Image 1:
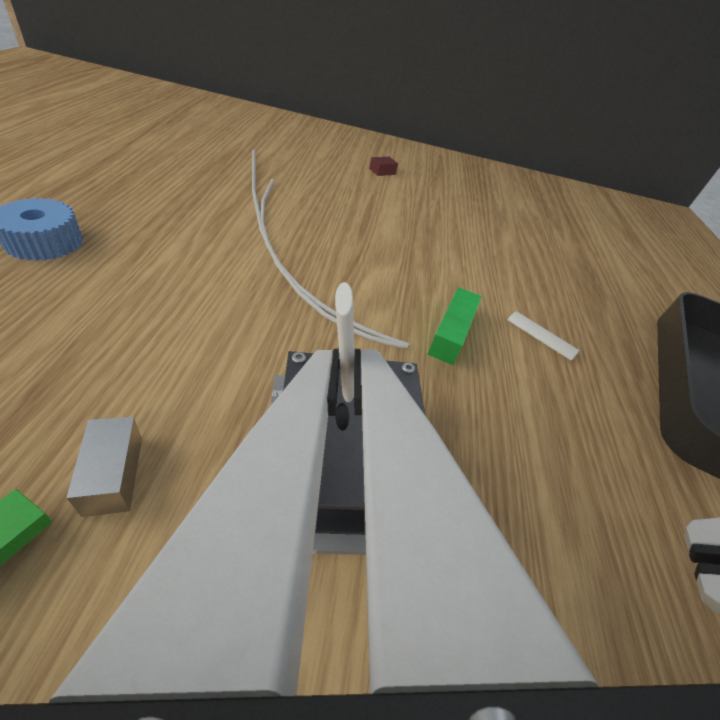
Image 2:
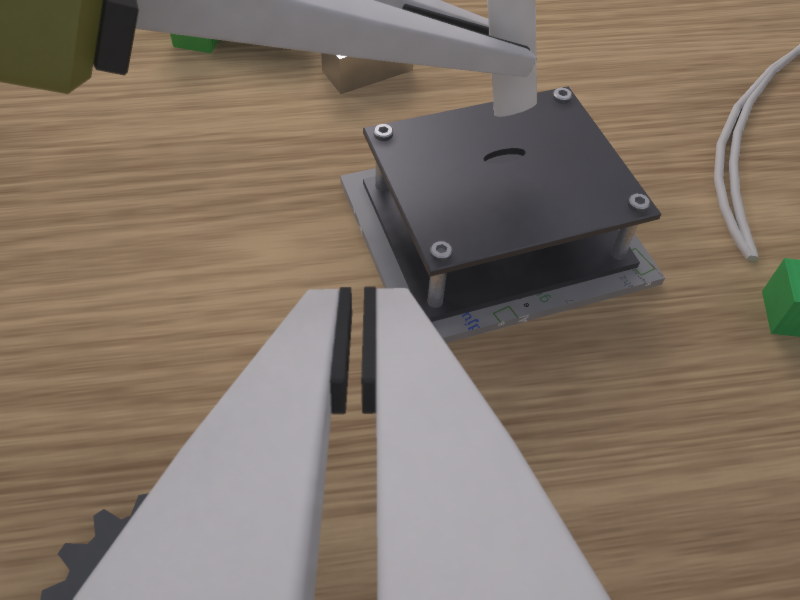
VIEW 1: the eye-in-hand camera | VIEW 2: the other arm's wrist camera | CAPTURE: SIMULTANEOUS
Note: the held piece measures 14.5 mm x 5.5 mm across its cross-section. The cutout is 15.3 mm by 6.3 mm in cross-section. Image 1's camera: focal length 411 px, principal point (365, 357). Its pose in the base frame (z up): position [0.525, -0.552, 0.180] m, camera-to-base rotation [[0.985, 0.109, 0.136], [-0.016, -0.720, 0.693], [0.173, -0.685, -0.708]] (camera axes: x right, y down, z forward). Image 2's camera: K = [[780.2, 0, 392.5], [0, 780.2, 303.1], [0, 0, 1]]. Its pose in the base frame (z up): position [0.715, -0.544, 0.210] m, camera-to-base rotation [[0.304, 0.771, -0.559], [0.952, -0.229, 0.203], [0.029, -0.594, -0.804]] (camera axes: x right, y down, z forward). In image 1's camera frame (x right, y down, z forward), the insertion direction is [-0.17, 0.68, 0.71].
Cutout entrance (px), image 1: (342, 416)
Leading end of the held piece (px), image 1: (348, 387)
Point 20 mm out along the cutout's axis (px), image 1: (349, 387)
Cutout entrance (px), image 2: (504, 155)
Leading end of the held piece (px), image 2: (515, 109)
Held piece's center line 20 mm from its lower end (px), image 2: (513, 51)
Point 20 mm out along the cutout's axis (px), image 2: (513, 108)
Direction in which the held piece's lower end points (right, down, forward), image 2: [0.14, 0.68, 0.72]
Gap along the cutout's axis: 19.3 mm
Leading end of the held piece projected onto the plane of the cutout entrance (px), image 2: (506, 155)
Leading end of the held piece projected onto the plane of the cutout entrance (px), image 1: (342, 414)
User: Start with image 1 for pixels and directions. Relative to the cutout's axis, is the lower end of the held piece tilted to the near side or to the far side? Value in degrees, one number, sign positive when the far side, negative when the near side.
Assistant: 9
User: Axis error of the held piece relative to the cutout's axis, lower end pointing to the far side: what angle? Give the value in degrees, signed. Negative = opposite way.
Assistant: 9
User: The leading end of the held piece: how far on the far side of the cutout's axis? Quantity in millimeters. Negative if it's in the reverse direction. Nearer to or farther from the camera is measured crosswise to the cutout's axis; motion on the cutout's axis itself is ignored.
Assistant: 0.8
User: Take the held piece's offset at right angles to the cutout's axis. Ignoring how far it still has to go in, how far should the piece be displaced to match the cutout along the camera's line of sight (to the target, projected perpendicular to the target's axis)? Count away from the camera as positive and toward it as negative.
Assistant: -0.8 mm
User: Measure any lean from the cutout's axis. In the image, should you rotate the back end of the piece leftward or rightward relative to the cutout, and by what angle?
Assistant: Rightward, 8°
